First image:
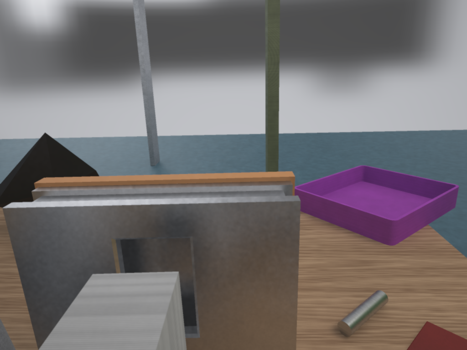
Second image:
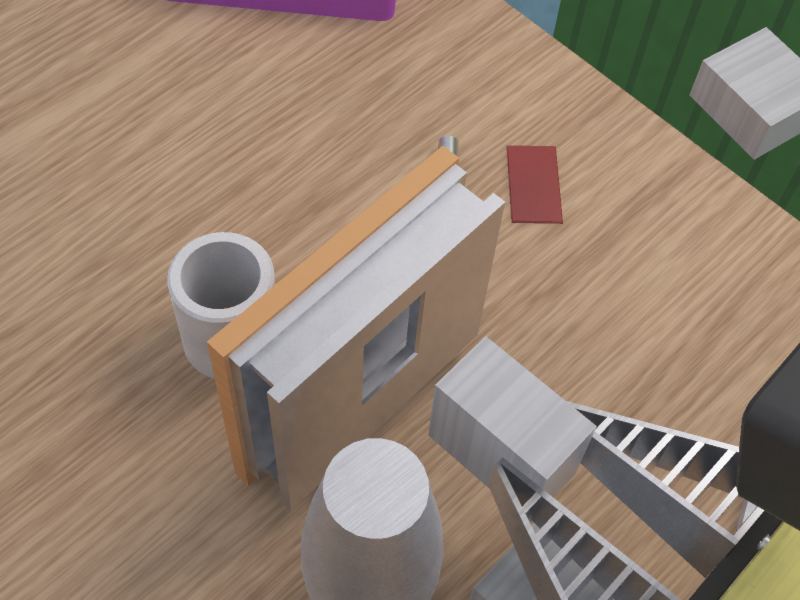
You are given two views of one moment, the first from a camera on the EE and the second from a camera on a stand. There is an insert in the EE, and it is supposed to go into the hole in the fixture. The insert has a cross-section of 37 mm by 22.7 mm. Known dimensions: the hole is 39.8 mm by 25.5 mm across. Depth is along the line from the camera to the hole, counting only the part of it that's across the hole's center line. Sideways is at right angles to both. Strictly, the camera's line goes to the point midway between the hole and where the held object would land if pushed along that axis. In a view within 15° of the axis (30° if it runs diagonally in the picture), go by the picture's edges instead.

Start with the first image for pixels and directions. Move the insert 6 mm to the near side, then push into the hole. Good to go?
Not yet. That move goes the wrong way. Shift the insert 6 mm to the far side. Then push it straight in.

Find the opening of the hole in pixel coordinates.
(157, 290)

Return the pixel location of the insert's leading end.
(143, 330)

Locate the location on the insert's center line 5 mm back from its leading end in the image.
(138, 344)

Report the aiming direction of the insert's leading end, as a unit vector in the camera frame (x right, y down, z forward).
[0.01, -0.29, 0.96]

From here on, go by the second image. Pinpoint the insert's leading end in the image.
(456, 387)

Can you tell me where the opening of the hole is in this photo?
(392, 350)

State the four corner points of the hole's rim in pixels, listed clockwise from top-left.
(366, 345), (423, 294), (416, 354), (364, 402)

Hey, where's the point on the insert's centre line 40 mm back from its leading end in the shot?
(555, 471)

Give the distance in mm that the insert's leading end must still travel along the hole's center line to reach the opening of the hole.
25 mm

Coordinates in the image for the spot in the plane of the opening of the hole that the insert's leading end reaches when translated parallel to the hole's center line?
(398, 338)

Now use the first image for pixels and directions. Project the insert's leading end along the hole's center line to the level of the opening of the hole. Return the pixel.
(163, 278)

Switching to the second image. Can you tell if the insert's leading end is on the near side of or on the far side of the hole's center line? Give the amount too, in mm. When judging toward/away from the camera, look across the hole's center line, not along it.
Near side, 4 mm
